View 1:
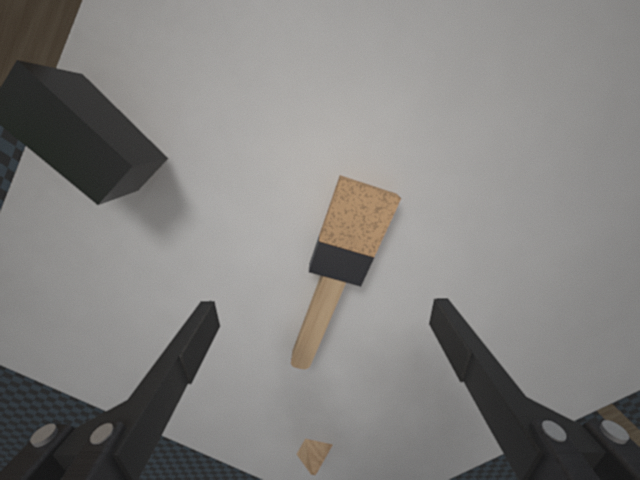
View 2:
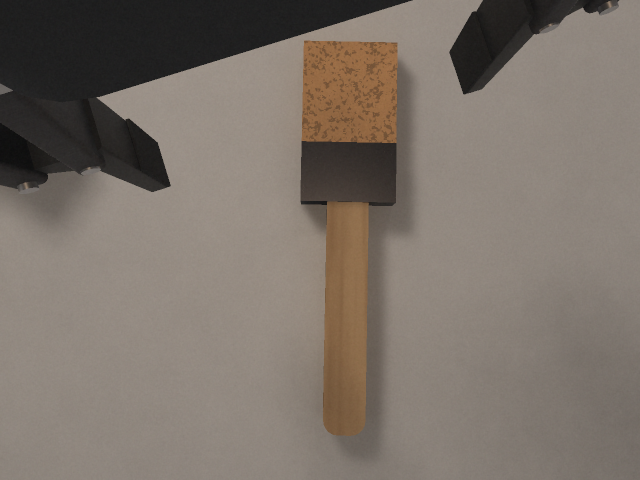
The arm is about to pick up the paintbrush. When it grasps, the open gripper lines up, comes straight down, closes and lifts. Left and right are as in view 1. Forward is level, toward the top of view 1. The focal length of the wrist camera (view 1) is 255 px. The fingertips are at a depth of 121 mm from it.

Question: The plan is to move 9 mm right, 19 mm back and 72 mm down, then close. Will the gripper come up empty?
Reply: No.

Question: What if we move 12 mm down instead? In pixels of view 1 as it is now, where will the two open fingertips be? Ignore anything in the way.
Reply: (226, 298) and (421, 295)

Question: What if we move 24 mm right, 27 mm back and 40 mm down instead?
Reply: (283, 305) and (437, 303)
